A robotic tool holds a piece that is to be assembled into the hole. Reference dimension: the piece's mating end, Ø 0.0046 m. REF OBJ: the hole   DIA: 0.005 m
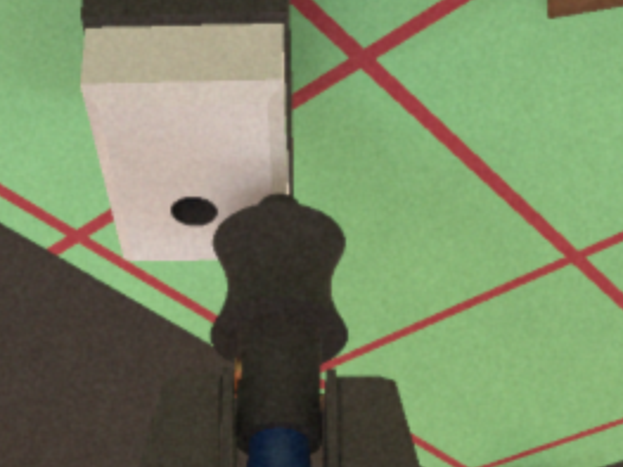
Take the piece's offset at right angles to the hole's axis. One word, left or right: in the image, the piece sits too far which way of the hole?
right
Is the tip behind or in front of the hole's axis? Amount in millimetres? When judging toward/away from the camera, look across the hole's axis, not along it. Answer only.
1 mm in front
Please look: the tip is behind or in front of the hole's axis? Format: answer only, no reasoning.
in front
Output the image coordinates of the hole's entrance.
(194, 211)
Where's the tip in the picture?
(279, 206)
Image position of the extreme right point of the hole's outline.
(218, 212)
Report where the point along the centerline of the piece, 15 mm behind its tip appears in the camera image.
(279, 329)
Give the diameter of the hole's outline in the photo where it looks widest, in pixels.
48
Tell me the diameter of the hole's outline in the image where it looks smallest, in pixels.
30
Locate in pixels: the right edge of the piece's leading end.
(301, 207)
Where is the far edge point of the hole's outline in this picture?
(194, 226)
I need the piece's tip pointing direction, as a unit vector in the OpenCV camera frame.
[0.00, -0.90, 0.43]
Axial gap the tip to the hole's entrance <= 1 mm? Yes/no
yes
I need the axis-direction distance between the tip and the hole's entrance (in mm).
0
